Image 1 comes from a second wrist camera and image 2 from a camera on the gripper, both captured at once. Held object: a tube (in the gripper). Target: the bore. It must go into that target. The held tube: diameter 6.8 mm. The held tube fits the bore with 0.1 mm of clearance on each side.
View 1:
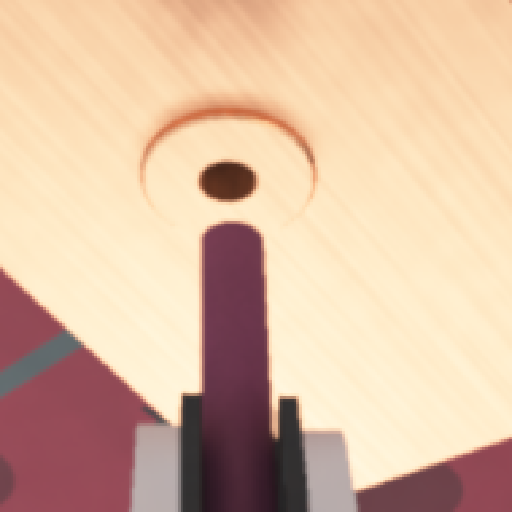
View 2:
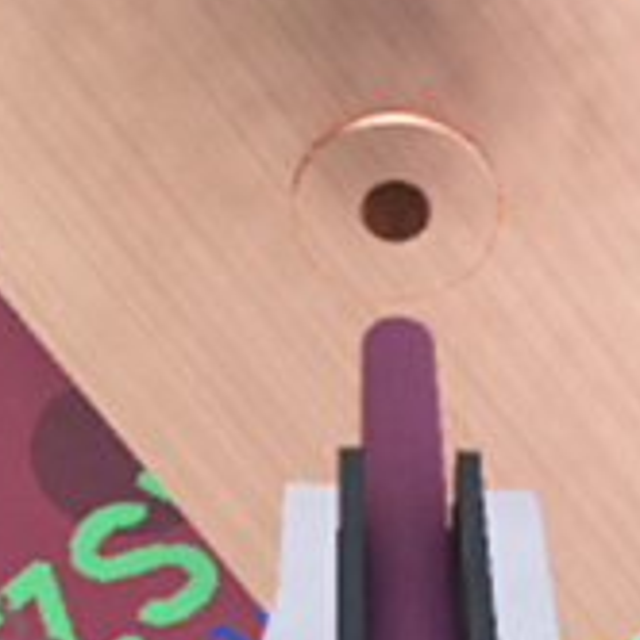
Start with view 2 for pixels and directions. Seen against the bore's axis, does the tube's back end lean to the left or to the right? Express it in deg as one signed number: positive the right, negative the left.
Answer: 0

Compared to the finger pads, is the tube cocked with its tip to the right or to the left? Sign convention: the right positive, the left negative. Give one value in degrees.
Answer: 0

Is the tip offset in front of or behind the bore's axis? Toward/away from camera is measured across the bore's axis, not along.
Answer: Behind

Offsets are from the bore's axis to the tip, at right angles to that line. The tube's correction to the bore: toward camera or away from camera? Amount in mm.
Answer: Toward camera, 5.7 mm.

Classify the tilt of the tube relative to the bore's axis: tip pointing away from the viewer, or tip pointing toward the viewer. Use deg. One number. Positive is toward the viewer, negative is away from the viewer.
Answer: 0
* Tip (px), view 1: [232, 242]
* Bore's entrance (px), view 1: [228, 181]
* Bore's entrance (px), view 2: [395, 211]
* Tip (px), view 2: [397, 347]
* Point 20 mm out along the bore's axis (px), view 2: [401, 330]
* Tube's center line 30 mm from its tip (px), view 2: [408, 587]
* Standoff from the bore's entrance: 14.2 mm
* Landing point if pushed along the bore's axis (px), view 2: [394, 263]
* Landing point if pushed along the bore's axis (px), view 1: [229, 146]
